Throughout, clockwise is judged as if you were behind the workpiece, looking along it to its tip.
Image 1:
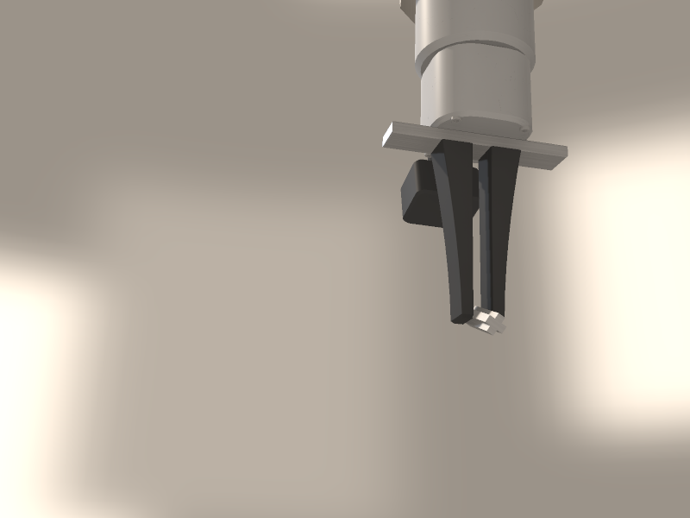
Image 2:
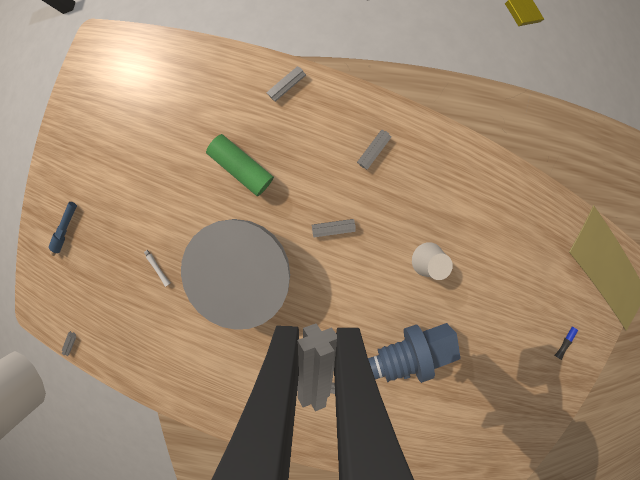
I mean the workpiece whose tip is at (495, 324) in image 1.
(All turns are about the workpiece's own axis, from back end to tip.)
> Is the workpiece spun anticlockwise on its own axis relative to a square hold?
Yes
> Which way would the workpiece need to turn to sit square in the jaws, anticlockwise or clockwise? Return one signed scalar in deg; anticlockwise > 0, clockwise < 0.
-28
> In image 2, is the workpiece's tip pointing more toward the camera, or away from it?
Away
